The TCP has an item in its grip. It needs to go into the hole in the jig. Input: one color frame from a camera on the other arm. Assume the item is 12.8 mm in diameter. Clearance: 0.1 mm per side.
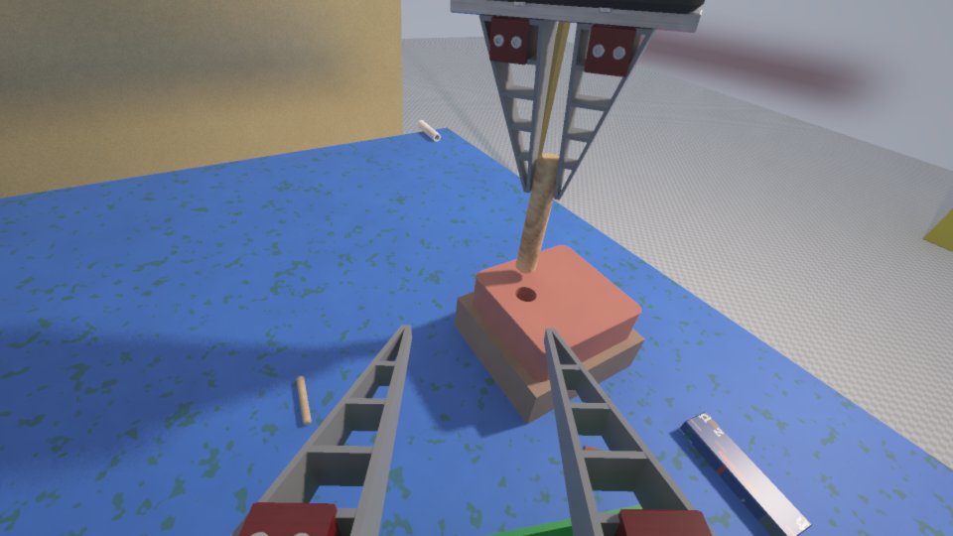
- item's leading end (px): (525,268)
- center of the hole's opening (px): (525,294)
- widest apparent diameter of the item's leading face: 14 px
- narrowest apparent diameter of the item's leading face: 9 px
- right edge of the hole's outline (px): (536,296)
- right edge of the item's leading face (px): (532,270)
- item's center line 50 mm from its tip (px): (541,199)
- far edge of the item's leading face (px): (526,264)
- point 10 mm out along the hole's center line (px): (528,281)
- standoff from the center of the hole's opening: 5.5 mm
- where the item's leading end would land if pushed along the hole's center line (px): (523,275)
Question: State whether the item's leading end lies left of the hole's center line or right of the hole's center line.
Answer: left
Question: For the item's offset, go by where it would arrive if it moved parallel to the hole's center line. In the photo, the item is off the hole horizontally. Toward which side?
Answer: The left side
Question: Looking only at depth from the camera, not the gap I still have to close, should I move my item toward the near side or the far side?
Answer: Toward the near side.
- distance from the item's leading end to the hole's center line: 17.5 mm
